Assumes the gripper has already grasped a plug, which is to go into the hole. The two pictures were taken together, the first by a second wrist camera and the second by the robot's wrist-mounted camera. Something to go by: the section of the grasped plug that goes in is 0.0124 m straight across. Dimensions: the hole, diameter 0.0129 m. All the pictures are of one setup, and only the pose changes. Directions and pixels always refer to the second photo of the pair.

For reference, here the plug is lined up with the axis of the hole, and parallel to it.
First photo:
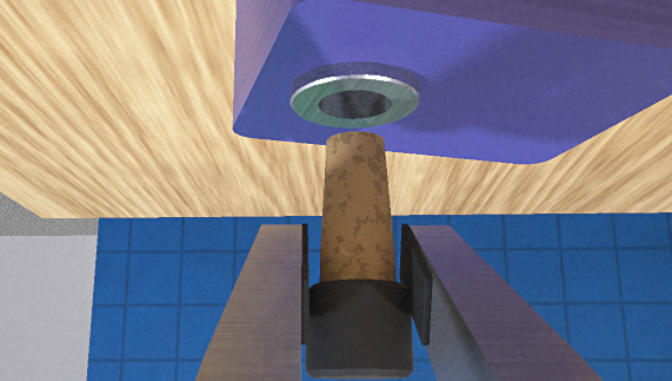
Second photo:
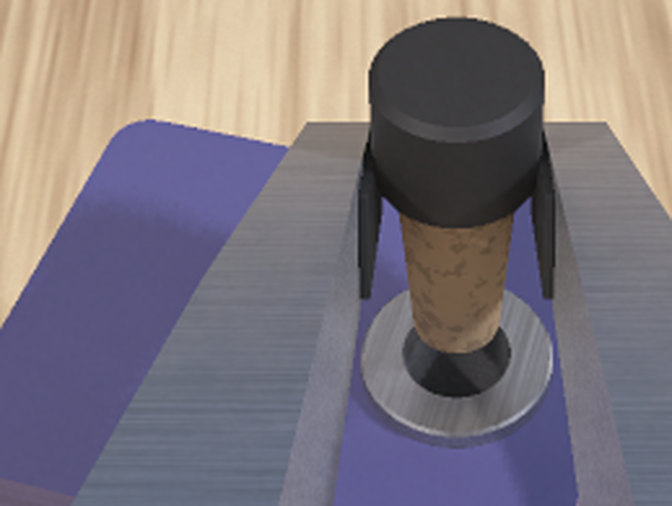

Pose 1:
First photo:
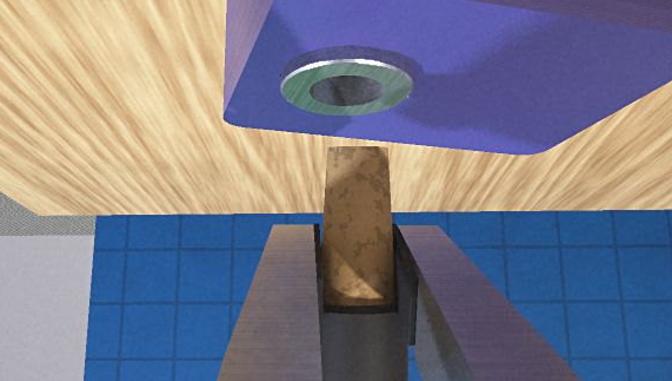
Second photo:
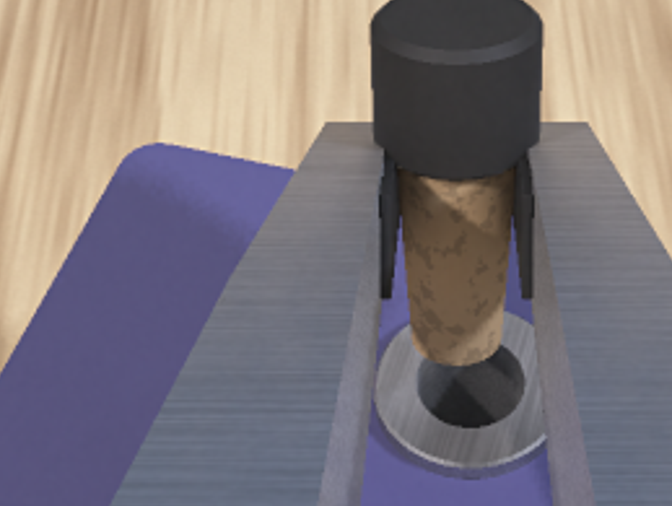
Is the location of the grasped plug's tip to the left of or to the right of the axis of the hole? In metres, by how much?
Left, 0.002 m
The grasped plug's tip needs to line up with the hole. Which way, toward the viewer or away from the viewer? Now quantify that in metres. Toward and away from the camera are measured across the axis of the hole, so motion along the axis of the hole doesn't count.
Away, 0.001 m
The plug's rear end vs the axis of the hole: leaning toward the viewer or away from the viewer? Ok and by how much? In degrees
Away, 17 deg
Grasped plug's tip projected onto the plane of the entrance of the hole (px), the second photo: (456, 391)

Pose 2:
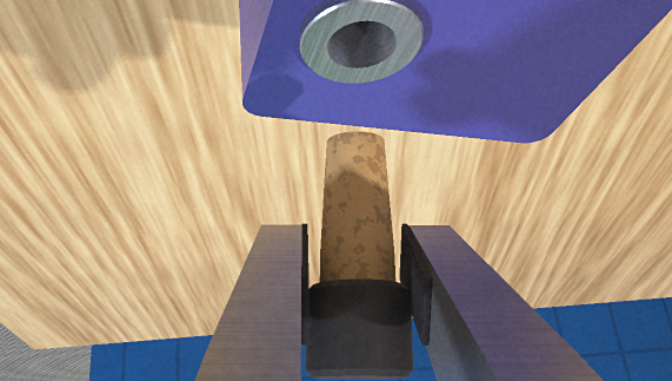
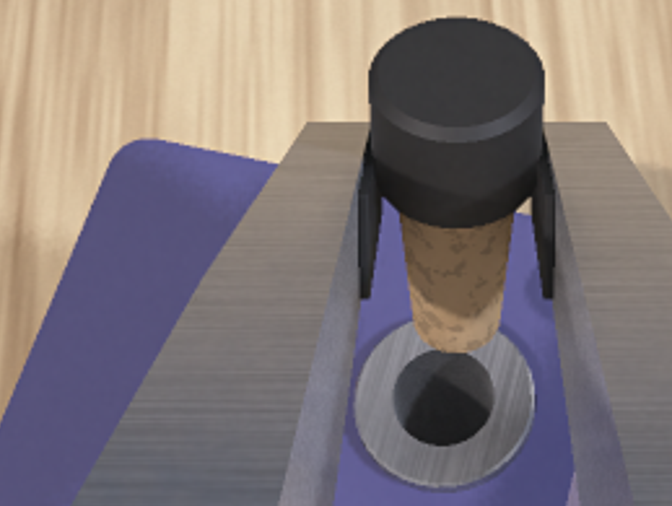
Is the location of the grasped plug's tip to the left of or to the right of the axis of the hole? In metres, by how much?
Right, 0.003 m
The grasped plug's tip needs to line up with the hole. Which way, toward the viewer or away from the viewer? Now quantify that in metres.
Toward, 0.002 m
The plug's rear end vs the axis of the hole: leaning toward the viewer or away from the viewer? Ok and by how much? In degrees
Away, 13 deg
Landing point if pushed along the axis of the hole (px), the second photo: (467, 377)

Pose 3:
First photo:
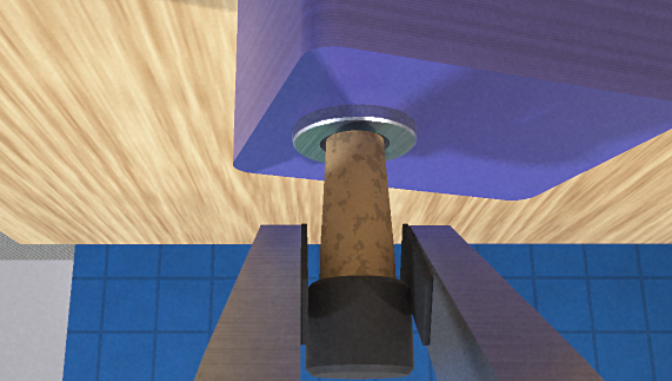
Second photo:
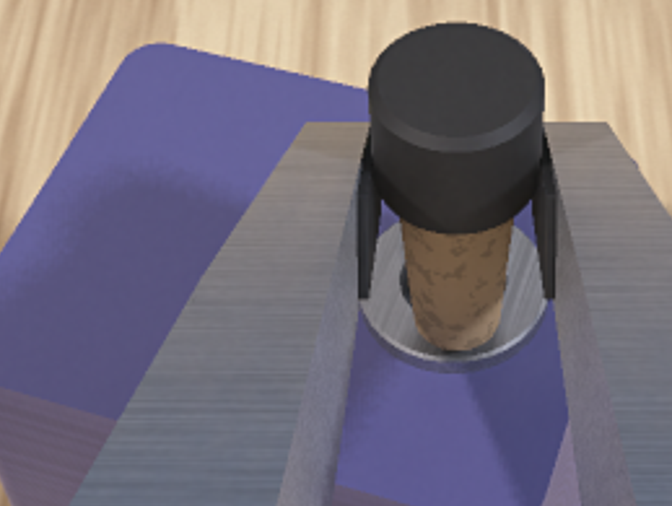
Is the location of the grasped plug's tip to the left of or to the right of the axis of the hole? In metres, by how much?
0.000 m
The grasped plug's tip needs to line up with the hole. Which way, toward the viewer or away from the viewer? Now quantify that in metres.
Away, 0.006 m
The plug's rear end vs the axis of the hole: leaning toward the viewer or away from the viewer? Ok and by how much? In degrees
0 deg
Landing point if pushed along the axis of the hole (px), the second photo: (457, 324)
